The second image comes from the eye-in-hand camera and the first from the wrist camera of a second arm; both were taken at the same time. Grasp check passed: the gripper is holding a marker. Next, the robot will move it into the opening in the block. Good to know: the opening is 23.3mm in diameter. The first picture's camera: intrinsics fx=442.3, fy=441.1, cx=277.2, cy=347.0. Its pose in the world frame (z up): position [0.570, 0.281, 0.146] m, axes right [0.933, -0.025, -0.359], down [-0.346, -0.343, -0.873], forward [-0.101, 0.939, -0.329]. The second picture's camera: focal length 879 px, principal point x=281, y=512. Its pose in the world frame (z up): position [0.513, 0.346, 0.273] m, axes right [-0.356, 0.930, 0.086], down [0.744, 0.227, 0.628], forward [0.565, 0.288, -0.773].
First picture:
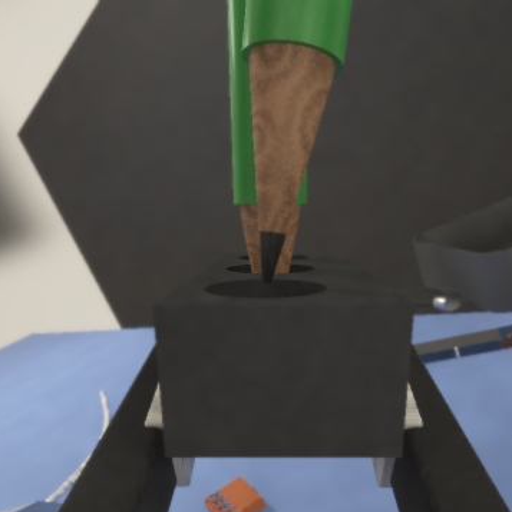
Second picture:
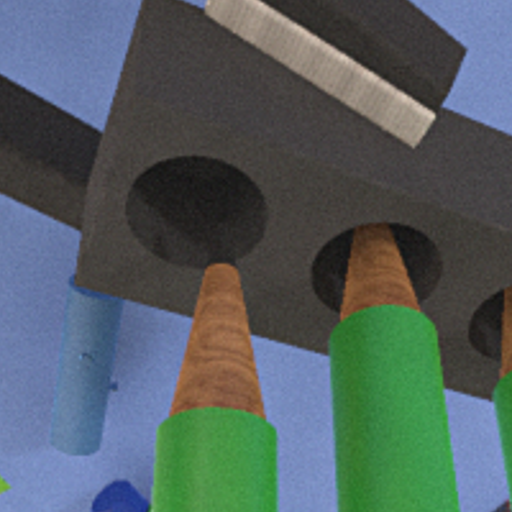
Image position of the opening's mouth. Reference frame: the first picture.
x=265, y=287
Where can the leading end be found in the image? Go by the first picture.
x=266, y=282
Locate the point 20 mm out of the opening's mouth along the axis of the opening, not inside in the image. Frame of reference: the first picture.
x=264, y=175
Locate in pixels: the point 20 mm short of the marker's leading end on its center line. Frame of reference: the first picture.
x=279, y=177
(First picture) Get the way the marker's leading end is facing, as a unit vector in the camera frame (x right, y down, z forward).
[-0.12, 0.96, 0.24]
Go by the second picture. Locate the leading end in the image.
x=222, y=225
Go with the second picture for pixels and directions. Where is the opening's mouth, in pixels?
x=197, y=215
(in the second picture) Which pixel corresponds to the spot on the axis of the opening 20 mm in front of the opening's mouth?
x=192, y=307
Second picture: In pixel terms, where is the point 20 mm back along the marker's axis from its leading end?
x=220, y=327
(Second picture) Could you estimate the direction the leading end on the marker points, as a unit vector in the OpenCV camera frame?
[0.00, -0.92, 0.38]
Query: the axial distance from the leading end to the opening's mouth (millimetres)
0.3 mm
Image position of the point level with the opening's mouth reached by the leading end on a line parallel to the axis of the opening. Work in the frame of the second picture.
x=222, y=224
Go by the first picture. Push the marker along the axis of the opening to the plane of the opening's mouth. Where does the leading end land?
x=266, y=284
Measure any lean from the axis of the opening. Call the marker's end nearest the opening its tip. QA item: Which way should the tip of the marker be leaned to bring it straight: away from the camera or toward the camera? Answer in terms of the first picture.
The tip should be leaned 2° away from the camera.
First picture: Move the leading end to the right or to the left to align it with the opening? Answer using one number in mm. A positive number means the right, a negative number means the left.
-0.2
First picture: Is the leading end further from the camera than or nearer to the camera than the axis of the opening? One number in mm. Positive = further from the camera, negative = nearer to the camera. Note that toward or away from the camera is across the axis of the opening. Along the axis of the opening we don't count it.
4.5
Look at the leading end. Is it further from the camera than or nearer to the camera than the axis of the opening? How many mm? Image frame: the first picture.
further, 4.5 mm
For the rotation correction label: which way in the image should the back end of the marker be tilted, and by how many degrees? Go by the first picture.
Left, 7°
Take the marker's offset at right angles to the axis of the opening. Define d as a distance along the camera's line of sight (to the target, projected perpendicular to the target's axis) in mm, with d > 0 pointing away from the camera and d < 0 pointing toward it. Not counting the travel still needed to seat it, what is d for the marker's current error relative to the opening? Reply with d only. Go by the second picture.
1.4
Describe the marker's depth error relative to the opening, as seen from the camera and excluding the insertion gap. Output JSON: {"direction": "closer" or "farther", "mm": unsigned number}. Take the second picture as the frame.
{"direction": "farther", "mm": 1.4}
